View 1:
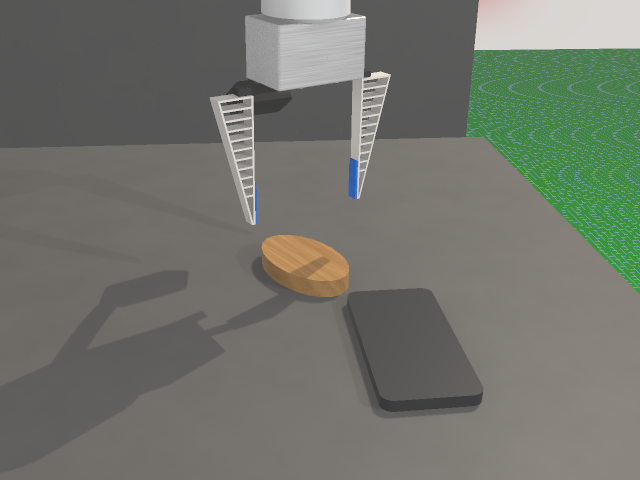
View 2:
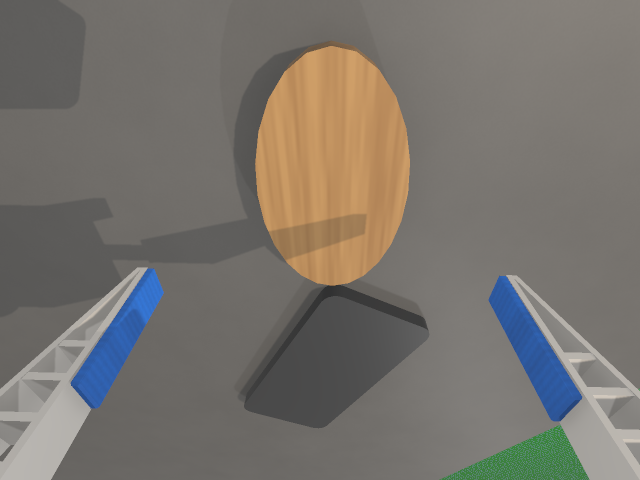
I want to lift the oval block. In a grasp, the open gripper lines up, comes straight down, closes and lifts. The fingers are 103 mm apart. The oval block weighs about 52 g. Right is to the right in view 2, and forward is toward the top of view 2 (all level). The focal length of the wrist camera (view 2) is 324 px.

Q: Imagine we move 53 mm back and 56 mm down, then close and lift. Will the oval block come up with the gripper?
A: No

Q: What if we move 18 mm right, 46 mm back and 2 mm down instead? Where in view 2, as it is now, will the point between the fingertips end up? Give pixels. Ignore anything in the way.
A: [368, 363]

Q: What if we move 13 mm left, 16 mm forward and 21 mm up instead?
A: [268, 295]

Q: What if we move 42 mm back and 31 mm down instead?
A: [324, 300]

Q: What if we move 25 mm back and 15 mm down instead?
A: [324, 302]

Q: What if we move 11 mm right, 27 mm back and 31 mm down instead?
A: [351, 278]

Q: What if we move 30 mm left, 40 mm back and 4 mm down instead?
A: [248, 346]
